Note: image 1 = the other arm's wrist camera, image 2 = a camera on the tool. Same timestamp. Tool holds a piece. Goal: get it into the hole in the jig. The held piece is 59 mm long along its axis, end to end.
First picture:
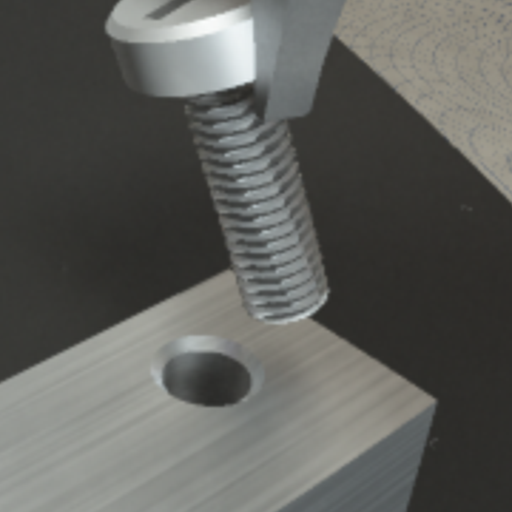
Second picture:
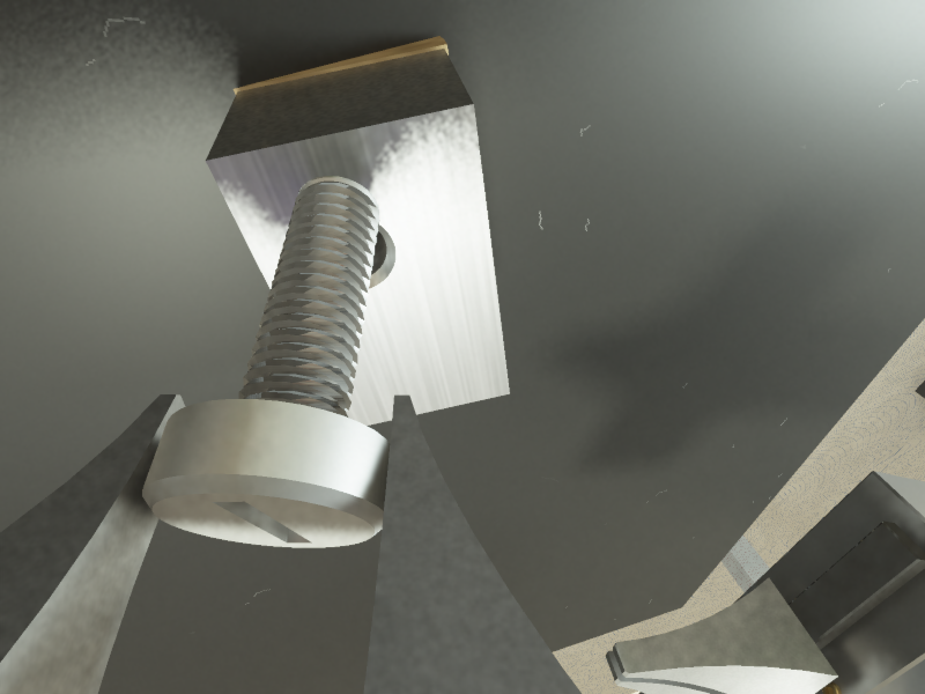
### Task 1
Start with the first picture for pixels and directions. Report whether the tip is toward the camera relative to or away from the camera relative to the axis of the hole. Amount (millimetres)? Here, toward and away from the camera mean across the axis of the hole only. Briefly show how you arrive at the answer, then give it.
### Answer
The first picture: tip at (286, 298), hole at (207, 369)
The second picture: tip at (339, 207), hole at (350, 255)
Let g be the gap along the axis, d the offset away from the first picture's camera, and s the offset to the right in the first picture
s ≈ 12.5 mm
In the first picture it looks 14.0 mm out along the axis: 0.79 g + 0.61 d - 0.02 s = 14.0
In the second picture it looks -8.9 mm out along the axis: 0.54 g - 0.48 d - 0.69 s = -8.9
Solving: g = 9.4 mm, d = 11.2 mm
Final answer: 11.2 mm away
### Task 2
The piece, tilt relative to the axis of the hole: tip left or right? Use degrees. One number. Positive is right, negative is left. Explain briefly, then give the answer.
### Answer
Tip at (286, 298)
50 mm back along its center line: (213, 40)
If it were straight, that would be at (314, 32)
The difference has a component of 101.0 px left
At about 6.48 px/mm, that's 101.0 / 6.48 = 15.6 mm
Its tail end leans asin(15.6 / 50) = 18° that way, so its tip points right
Final answer: 18
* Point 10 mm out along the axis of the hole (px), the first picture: (211, 323)
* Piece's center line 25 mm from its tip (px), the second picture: (315, 314)
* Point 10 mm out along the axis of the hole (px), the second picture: (351, 281)
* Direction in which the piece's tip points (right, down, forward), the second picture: [0.03, -0.84, 0.54]
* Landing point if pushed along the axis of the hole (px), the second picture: (339, 184)
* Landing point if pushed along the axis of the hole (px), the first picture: (280, 341)
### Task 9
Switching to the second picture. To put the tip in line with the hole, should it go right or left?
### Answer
Right
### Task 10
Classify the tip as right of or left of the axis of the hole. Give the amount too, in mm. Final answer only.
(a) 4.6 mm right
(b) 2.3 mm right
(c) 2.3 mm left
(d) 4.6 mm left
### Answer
c
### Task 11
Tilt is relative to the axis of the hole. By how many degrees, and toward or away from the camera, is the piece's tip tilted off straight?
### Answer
16 degrees, toward the camera.
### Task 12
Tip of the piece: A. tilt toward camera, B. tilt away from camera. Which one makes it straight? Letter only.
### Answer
B
